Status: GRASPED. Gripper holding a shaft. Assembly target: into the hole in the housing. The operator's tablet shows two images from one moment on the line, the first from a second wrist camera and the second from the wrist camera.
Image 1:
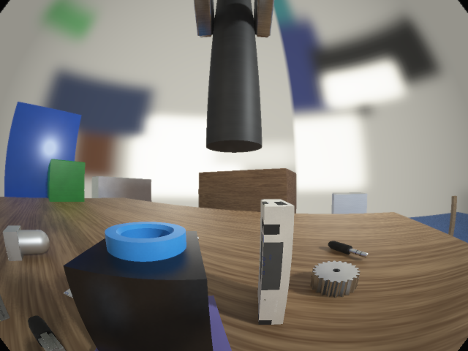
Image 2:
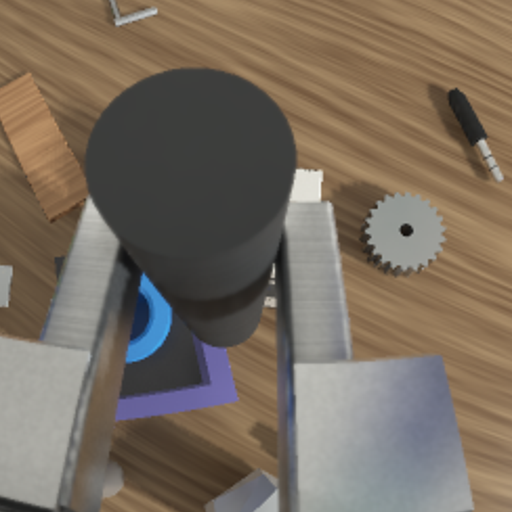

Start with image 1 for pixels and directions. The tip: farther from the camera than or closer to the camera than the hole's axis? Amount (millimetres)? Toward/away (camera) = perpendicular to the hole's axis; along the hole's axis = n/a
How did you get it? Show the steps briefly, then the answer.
Image 1: tip at [233, 147], hole at [145, 230]
Image 2: tip at [222, 311], hole at [118, 312]
Let g be the gap along the axis, d the offset away from image 1's camera, and s the offset to the right in image 1
s ≈ 39.5 mm
In image 1 it looks 30.8 mm out along the axis: 0.97 g + 0.23 d - 0.06 s = 30.8
In image 2 it looks -18.4 mm across the axis (down is positive): -0.7 d - 0.71 s = -18.4
Solving: g = 37.5 mm, d = -13.8 mm
Final answer: Closer, 13.8 mm
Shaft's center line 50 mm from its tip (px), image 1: [233, 55]
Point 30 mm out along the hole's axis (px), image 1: [144, 166]
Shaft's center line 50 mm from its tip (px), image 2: [214, 276]
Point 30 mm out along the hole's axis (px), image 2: [98, 298]
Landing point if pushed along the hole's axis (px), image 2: [226, 325]
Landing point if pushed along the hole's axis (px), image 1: [233, 236]
